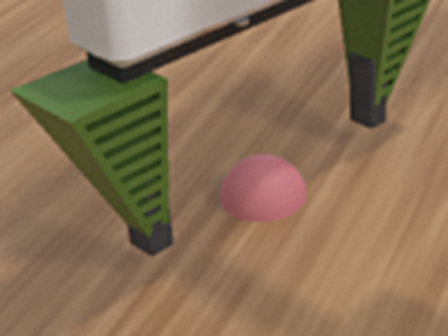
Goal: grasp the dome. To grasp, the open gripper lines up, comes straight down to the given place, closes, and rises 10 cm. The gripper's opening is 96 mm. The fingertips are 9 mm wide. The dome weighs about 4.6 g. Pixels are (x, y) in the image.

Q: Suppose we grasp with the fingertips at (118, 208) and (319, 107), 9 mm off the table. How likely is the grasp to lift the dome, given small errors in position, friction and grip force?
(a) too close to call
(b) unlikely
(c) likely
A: b
